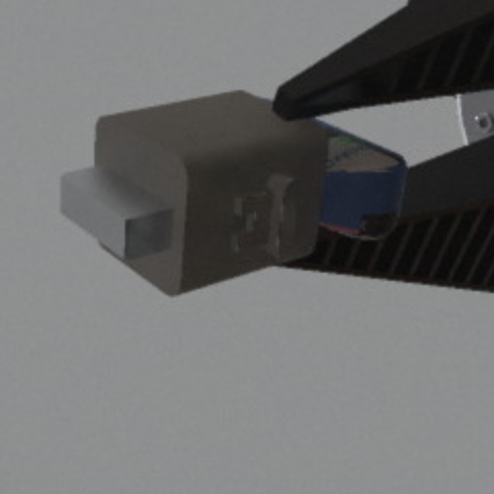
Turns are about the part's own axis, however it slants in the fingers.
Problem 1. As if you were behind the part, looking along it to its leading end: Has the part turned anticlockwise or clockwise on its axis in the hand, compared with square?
clockwise
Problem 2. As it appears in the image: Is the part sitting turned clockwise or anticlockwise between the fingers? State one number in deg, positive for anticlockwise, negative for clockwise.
13
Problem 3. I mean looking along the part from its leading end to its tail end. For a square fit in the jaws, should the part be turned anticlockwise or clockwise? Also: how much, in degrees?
clockwise, 13°
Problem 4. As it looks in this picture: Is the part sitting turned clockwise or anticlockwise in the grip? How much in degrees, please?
anticlockwise, 13°
